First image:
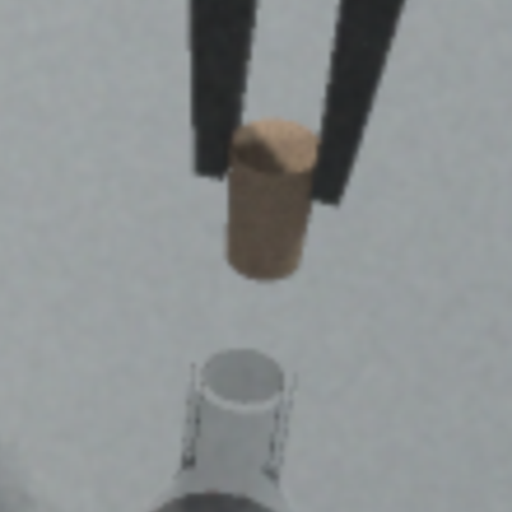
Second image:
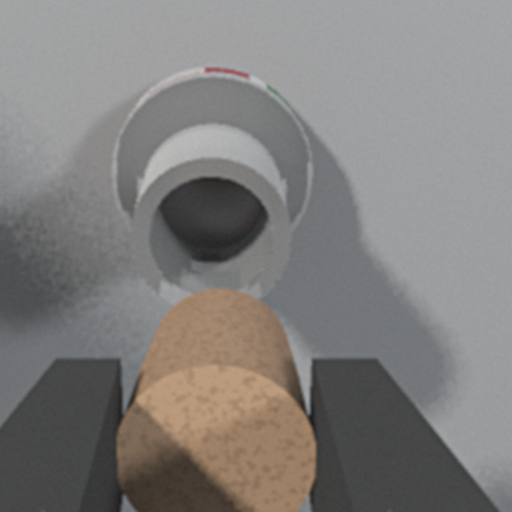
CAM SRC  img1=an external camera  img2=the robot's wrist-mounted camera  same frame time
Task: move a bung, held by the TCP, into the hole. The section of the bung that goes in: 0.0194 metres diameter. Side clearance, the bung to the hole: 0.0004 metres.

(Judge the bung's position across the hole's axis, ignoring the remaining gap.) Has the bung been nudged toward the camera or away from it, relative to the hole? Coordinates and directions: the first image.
Toward it
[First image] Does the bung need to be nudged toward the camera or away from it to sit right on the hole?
Away from it
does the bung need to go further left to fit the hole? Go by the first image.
yes
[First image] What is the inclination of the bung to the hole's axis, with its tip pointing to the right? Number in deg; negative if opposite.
1
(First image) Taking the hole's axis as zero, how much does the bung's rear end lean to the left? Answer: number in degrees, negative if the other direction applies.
1
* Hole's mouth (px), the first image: (243, 375)
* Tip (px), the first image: (263, 257)
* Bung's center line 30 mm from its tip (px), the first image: (275, 152)
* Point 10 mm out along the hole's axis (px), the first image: (247, 345)
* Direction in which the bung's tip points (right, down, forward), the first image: [-0.02, 0.65, 0.76]
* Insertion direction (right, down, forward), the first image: [-0.04, 0.64, 0.77]
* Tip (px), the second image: (220, 354)
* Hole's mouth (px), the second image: (211, 237)
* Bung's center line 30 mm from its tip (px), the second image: (215, 453)
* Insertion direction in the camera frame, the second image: [0.00, -0.39, 0.92]
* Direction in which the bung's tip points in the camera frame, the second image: [0.02, -0.39, 0.92]
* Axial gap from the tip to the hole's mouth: 42.2 mm
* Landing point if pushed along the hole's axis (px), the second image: (219, 267)
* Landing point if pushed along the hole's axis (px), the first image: (244, 390)
